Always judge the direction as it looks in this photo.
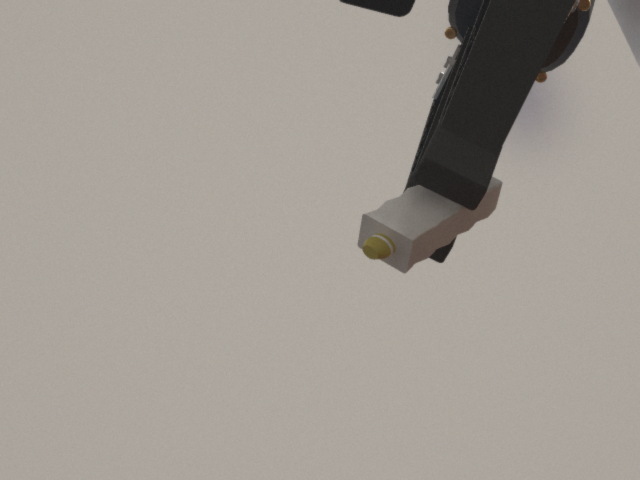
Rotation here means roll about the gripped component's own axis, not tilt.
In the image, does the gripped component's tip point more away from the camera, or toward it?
toward
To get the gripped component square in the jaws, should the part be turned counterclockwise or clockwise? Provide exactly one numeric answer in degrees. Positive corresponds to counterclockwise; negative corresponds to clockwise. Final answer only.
-16
